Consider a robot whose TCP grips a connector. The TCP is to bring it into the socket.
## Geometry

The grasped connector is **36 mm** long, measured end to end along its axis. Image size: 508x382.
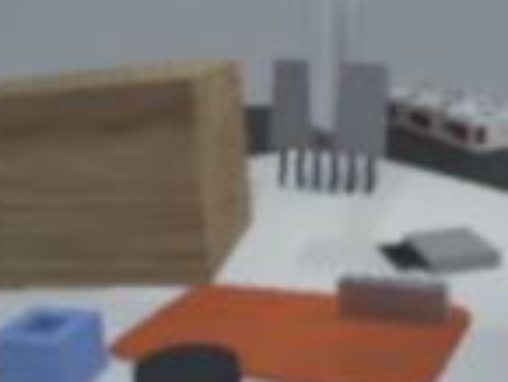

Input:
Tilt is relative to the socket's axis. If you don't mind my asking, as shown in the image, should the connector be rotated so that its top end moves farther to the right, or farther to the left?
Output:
Its top end should move 6° farther to the left.
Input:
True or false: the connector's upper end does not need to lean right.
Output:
true
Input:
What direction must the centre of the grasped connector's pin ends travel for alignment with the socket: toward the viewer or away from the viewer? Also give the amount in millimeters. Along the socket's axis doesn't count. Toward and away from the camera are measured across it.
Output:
Hard to tell from this view: probably between 12.0 mm toward and 0.0 mm. A closer look or another angle would help.
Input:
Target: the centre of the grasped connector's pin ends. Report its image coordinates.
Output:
(324, 190)
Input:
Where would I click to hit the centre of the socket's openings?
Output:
(392, 280)
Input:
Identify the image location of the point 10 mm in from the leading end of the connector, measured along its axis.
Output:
(326, 154)
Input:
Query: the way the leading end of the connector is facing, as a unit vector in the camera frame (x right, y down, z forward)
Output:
[-0.04, 0.97, 0.25]
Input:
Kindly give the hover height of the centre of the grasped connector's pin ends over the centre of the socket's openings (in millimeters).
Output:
24.9 mm
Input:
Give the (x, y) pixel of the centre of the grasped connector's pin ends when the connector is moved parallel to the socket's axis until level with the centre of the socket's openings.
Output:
(330, 275)
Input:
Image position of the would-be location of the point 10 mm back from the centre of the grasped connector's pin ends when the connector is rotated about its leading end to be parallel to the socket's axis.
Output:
(322, 155)
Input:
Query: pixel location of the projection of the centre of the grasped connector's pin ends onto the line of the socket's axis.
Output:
(389, 193)
